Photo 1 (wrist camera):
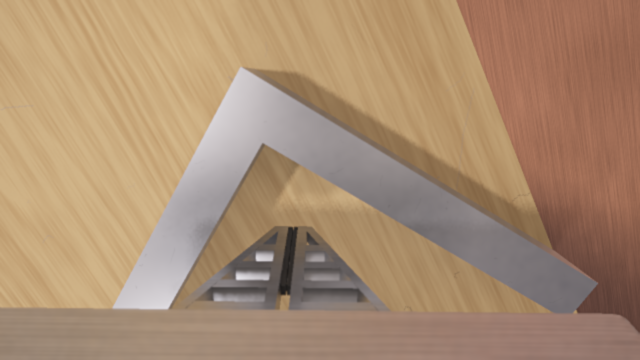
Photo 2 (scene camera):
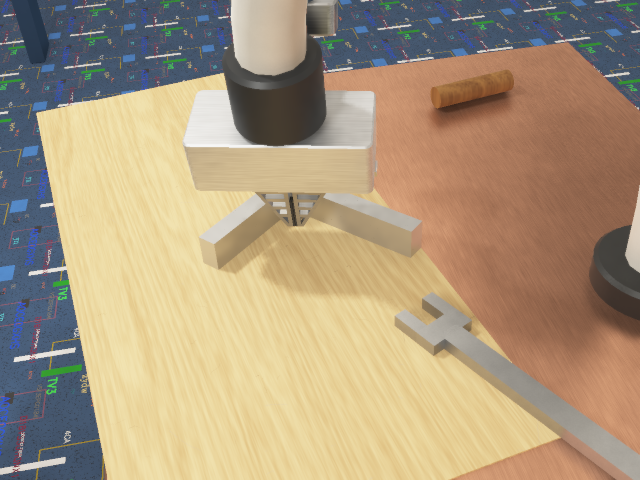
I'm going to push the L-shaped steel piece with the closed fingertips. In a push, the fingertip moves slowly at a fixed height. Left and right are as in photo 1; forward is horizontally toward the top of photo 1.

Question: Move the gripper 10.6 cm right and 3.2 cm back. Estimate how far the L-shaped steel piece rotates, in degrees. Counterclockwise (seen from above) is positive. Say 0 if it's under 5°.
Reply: 0

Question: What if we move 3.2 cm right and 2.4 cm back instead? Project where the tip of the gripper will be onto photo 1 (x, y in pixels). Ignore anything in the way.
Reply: (381, 291)
